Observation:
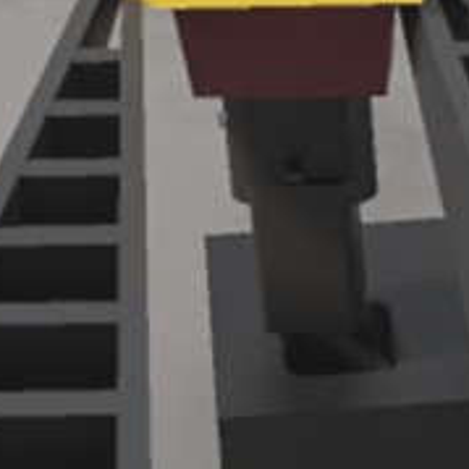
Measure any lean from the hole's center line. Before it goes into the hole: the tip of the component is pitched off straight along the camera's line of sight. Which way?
Toward the lens
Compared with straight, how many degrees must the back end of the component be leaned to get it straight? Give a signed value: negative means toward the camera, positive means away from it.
-5°
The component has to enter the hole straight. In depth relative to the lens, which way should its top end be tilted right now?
Toward the lens
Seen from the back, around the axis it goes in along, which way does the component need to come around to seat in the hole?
Counterclockwise
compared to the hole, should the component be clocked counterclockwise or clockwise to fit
counterclockwise
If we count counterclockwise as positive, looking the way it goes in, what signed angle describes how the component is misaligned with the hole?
-11°
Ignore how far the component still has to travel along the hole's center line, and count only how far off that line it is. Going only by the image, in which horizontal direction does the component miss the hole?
Leftward
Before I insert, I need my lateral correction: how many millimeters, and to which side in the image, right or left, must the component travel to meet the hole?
2.4 mm, right
